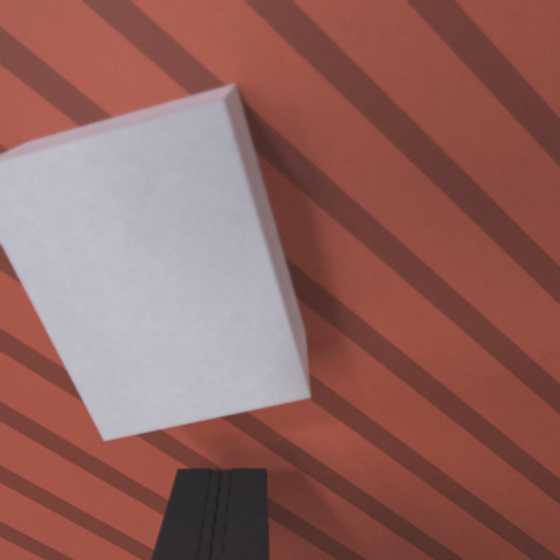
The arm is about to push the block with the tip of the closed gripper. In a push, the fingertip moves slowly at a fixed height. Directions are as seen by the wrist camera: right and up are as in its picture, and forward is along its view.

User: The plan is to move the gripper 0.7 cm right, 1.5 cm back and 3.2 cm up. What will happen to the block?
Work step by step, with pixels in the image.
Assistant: The push goes from (225, 510) to (266, 332).
In the image, it goes mostly up.
The center of mass is at (167, 267). Projected to the push's height, it's at (165, 271).
The push's line passes right of the center of mass.
Pushing up, right of the center of mass, turns it counterclockwise.
Answer: It slides, and turns counterclockwise by about 20° (seen from above).
